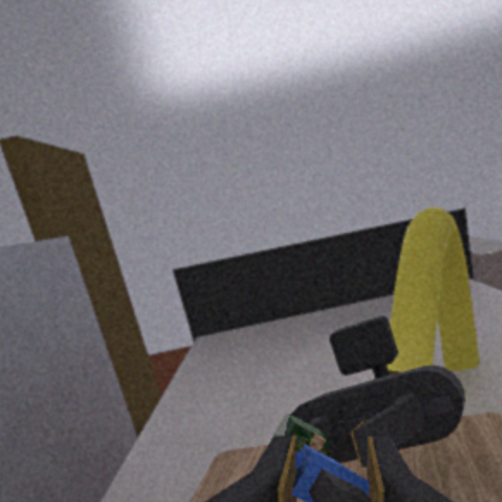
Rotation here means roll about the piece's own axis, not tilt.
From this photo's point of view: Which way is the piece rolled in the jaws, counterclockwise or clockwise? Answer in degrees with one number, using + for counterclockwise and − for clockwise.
-31
